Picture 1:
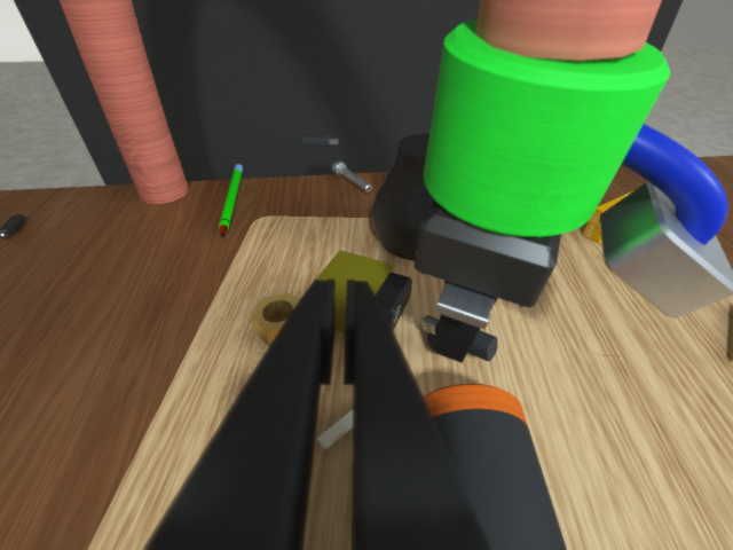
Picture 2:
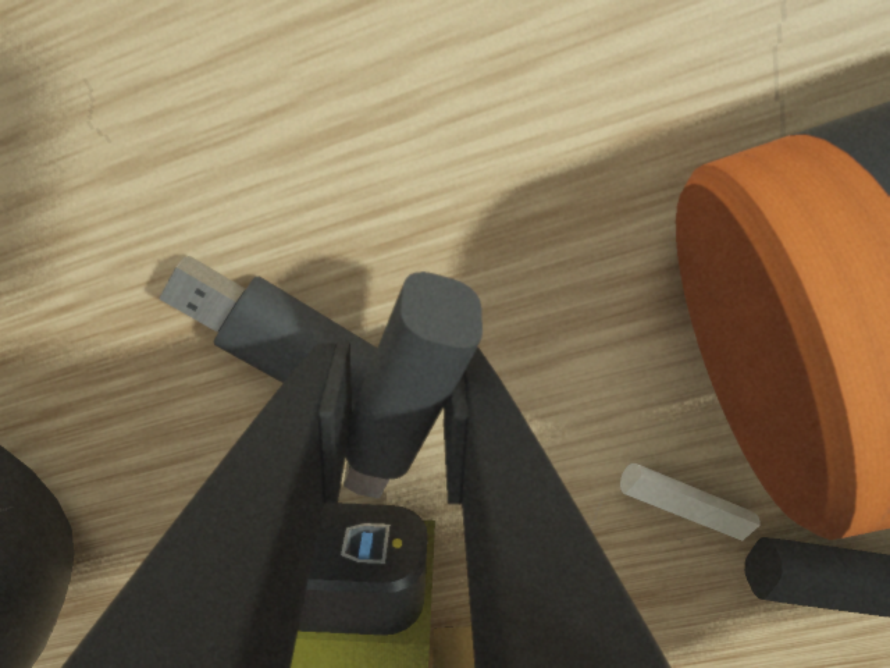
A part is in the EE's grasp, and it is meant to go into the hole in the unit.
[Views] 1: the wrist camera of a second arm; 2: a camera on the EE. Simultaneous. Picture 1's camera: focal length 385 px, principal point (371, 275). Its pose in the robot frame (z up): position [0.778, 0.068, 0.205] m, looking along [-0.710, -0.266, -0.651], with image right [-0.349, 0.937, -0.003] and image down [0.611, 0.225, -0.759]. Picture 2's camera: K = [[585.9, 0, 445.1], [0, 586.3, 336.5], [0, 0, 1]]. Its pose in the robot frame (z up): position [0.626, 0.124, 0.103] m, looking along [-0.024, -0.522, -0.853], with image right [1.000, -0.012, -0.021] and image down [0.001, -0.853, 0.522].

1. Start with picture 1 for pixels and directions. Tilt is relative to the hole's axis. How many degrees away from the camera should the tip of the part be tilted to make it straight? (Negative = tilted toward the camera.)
-20.7°

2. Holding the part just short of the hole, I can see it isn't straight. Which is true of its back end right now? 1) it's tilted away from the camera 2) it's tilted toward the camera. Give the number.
2

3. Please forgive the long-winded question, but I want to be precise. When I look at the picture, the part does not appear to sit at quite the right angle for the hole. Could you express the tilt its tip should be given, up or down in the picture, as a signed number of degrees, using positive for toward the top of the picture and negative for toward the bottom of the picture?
-4.4°

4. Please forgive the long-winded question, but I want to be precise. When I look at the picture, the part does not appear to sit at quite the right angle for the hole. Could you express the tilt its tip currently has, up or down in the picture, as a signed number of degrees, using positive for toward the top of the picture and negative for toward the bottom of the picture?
+4.4°
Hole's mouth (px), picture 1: (397, 313)
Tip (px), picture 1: (424, 321)
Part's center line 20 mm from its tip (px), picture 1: (451, 332)
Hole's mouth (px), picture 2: (365, 542)
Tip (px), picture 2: (363, 477)
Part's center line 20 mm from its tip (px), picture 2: (390, 418)
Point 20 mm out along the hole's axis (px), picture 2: (363, 473)
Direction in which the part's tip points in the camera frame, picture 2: [-0.33, 0.67, 0.66]
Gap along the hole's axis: 18.9 mm
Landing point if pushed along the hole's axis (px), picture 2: (365, 541)
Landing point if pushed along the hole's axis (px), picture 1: (397, 313)
